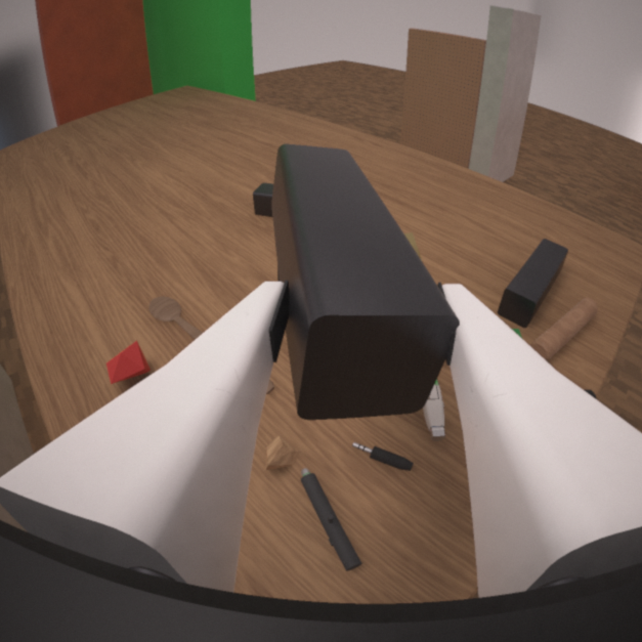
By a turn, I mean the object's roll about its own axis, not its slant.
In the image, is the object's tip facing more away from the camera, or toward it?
Away
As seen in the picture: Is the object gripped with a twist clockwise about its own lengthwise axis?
Yes
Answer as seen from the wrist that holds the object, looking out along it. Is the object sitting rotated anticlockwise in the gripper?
No
